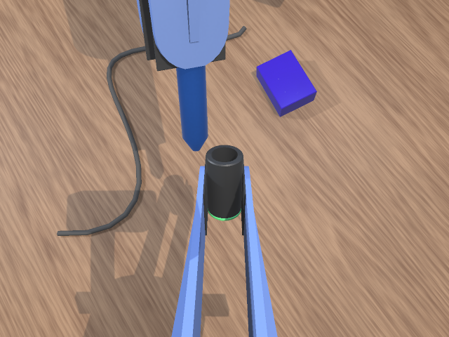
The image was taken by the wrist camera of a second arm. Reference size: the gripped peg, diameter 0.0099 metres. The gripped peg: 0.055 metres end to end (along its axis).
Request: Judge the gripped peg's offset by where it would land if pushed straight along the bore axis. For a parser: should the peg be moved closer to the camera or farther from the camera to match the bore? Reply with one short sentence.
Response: It should be moved closer to the camera.
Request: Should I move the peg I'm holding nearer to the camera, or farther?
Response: I should move it nearer.
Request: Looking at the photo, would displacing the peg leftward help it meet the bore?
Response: No
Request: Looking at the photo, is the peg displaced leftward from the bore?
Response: Yes
